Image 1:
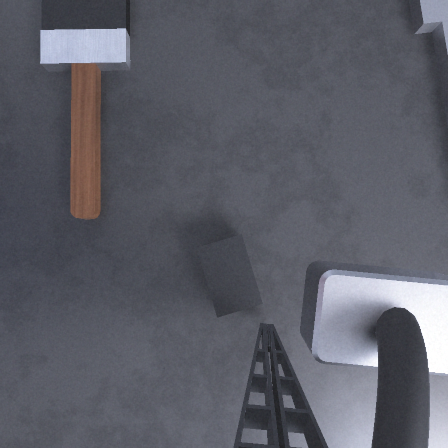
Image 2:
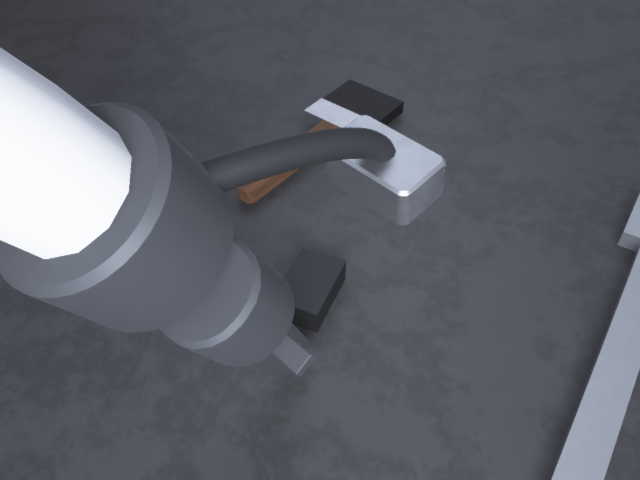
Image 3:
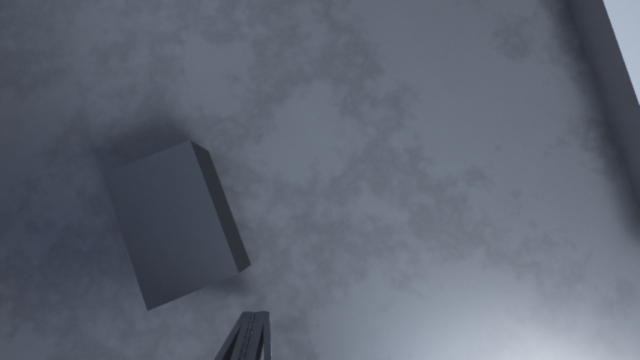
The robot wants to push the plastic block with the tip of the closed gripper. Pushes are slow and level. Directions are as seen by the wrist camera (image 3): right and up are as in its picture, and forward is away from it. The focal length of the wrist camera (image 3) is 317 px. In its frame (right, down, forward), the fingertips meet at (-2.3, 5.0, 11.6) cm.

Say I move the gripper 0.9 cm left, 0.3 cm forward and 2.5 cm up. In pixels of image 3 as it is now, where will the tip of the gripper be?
(233, 247)

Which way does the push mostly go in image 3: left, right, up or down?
up

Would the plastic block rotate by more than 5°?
Yes
